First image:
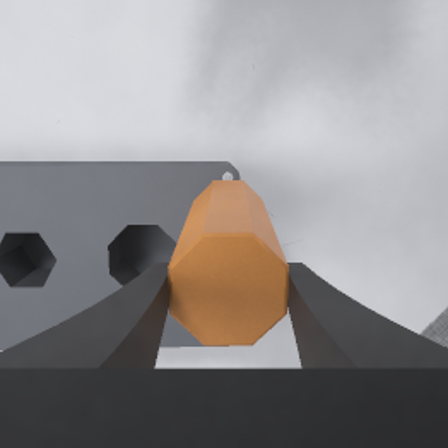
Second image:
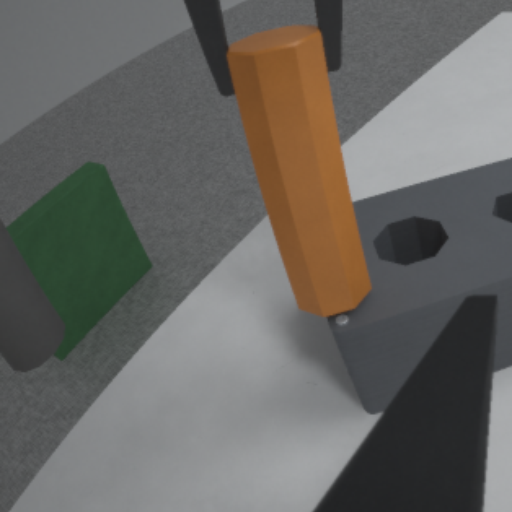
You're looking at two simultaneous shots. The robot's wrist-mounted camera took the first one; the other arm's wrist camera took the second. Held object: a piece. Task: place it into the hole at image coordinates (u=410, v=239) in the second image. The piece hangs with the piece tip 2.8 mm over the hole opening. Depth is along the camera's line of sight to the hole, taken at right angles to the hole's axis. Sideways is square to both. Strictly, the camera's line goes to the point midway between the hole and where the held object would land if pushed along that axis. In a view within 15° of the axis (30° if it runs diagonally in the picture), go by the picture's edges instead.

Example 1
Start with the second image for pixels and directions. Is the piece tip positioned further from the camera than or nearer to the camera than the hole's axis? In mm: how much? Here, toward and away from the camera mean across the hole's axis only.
23.3 mm nearer
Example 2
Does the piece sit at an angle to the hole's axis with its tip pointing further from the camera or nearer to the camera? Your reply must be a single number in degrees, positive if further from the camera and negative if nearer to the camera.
-3.2
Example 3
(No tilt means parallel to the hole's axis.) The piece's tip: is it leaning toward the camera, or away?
toward
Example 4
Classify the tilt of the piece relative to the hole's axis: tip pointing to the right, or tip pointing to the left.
left
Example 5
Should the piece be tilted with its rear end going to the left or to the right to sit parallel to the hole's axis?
left
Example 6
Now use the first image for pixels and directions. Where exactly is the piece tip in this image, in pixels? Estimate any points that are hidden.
(228, 213)
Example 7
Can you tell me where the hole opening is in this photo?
(143, 259)
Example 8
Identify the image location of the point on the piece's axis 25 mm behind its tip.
(228, 225)
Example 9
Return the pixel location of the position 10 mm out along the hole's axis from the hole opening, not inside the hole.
(141, 264)
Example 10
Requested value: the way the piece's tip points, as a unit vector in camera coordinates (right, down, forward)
[0.00, -0.26, 0.97]
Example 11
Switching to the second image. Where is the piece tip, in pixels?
(333, 291)
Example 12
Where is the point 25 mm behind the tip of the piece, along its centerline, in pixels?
(319, 240)
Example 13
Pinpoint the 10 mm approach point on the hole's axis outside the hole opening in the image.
(406, 221)
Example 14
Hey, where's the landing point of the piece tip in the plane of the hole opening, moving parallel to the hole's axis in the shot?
(335, 296)
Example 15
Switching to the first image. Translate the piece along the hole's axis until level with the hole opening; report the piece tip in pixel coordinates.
(228, 213)
